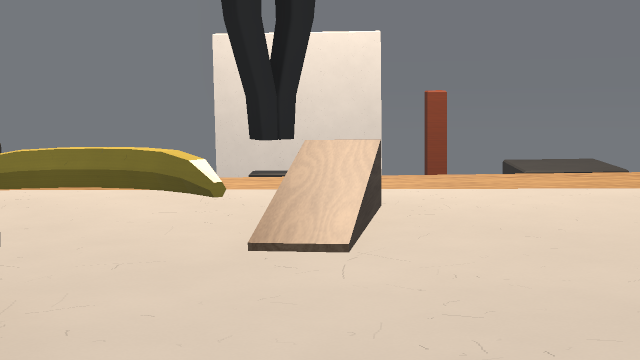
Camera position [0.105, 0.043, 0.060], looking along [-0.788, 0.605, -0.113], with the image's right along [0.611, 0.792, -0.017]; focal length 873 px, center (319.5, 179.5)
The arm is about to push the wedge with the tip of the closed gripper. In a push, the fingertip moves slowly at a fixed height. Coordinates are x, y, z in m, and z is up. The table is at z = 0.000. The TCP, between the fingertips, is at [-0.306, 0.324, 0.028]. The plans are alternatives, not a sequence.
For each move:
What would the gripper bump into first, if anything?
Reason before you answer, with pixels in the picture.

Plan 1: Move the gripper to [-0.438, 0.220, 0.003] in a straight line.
Path of the gripper's tip: [271, 138] to [13, 179]
Height above the table: 0.028 m to 0.003 m
After 0.048 m, a finger hits the banana at [183, 152].
Answer: The banana

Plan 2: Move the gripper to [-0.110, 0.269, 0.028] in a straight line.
Path of the gripper's tip: [271, 138] to [456, 171]
Height above the table: 0.028 m to 0.028 m
After 0.066 m, a finger hits the wedge at [305, 139].
Answer: The wedge

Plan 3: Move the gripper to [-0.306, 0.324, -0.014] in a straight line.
Path of the gripper's tip: [271, 138] to [273, 210]
Height above the table: 0.028 m to -0.014 m
After 0.028 m, a finger hits the table at [266, 186].
Answer: The table
